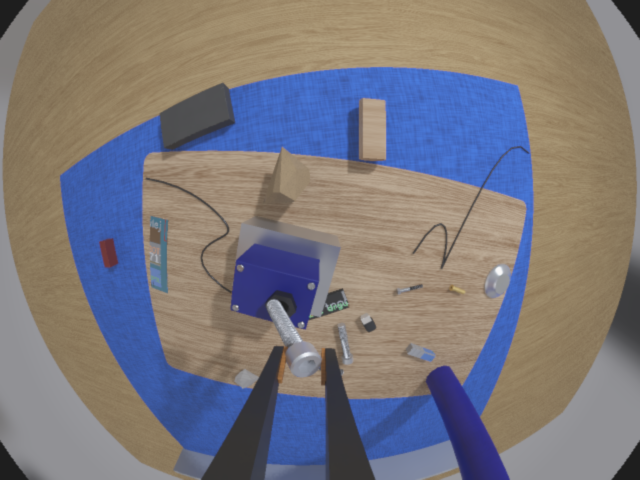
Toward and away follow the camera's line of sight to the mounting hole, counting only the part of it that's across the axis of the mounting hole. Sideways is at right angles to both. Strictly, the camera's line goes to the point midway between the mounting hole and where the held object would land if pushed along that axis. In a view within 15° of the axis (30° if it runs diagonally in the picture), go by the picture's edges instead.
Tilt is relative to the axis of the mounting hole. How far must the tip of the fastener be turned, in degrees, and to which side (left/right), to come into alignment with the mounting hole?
22 degrees, right

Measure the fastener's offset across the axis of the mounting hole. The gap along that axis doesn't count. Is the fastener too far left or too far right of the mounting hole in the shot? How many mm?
Left, 6.1 mm

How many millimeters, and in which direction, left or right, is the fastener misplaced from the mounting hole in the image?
6.1 mm, left

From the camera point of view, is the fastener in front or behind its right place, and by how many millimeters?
In front, 4.7 mm

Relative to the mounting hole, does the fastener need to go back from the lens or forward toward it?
Back from the lens, 4.7 mm.

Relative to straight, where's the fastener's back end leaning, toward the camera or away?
It's leaning toward the camera.

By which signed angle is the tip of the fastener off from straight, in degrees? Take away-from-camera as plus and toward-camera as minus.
+10°

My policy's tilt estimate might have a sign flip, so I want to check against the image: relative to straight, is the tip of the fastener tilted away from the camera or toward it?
The tip is tilted away from the camera.
